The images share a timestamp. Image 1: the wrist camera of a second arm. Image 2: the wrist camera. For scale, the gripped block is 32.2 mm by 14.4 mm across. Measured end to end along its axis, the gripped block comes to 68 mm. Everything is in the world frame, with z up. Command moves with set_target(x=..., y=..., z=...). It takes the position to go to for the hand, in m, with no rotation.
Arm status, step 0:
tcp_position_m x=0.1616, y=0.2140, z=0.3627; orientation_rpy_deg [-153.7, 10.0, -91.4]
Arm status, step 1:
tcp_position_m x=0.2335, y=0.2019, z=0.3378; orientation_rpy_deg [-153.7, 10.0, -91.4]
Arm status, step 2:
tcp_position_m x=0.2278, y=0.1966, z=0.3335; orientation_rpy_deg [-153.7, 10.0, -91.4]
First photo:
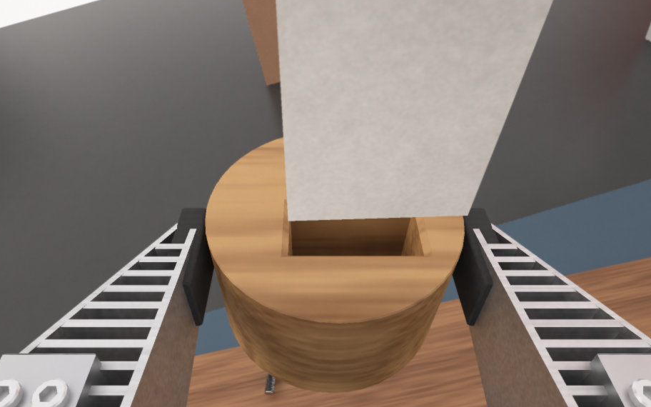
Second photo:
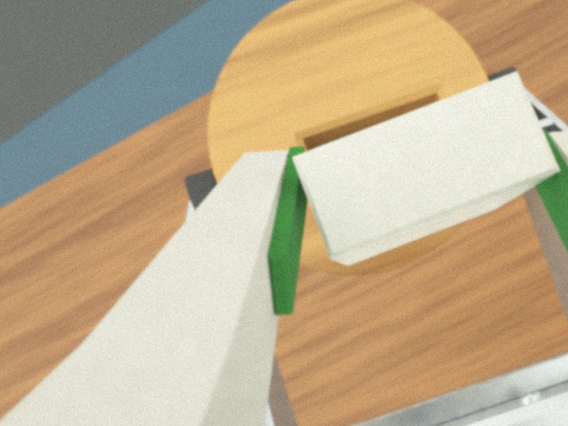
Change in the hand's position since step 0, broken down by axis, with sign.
x=0.0662, y=-0.0174, z=-0.0292

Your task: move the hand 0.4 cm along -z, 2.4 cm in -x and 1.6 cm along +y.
set_target(x=0.2038, y=0.2126, z=0.3295)

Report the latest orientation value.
[-153.7, 10.0, -91.4]
